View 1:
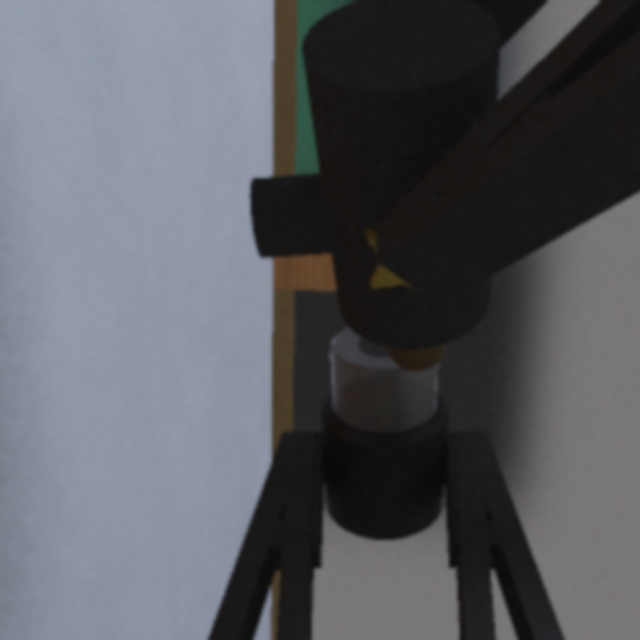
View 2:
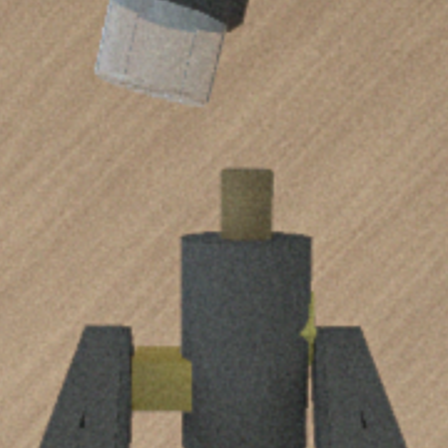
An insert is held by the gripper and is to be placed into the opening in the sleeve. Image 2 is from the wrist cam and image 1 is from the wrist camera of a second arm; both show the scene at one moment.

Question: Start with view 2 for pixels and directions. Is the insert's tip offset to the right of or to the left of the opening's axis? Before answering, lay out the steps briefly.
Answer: Tip at [247, 169], opening at [151, 91]
Gap along the axis ≈ 5.3 mm
Pushed straight in, it lands at [260, 118]
Its miss has a component of 112.1 px right
Scale that way ≈ 9.66 px/mm
Offset = 112.1 / 9.66 = 11.6 mm
Answer: Right
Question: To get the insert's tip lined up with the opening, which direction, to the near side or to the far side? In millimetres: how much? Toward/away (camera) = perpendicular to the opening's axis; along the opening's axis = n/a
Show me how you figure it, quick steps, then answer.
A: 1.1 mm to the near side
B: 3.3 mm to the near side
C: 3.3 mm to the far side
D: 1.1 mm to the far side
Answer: View 2: tip at [247, 169], opening at [151, 91]
View 1: tip at [417, 352], opening at [384, 343]
Let g be the gap along the axis, d the offset away from view 2's camera, and s the offset to the right in view 2
s ≈ 11.6 mm
In view 2 it looks 4.9 mm out along the axis: 1.0 g + 0.09 d = 4.9
In view 1 it looks 3.2 mm across the axis (right is positive): -1.0 d - 0.01 s = 3.2
Solving: g = 5.2 mm, d = -3.3 mm
Answer: C
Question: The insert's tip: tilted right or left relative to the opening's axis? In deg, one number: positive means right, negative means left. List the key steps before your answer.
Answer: Tip at [247, 169]
30 mm back along its center line: [244, 443]
If it were straight, that would be at [178, 440]
The difference has a component of 66.4 px right
At about 8.93 px/mm, that's 66.4 / 8.93 = 7.4 mm
Its rear end leans asin(7.4 / 30) = 14° that way, so its tip points left
Answer: -14
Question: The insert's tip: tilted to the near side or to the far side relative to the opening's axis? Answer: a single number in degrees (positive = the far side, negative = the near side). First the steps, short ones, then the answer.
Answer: If it were straight, the insert would be seen about 88° from end-on
It's seen about 93° from end-on
Its rear end leans 93 - 88 = 5° to the far side, so its tip points to the near side
Answer: -5
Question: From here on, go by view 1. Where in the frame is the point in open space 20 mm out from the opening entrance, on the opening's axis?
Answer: [385, 160]
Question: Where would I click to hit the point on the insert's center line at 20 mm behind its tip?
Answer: [407, 168]
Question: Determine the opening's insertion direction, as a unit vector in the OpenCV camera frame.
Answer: [0.00, 0.77, 0.64]
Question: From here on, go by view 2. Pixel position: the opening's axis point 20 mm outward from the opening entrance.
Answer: [108, 277]
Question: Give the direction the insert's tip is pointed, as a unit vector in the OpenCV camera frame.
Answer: [0.00, -0.96, -0.29]
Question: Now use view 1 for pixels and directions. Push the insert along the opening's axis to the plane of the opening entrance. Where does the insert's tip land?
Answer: [415, 398]
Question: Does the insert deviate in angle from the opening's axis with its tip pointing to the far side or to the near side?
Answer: Far side
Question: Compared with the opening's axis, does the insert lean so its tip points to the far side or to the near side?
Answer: Far side
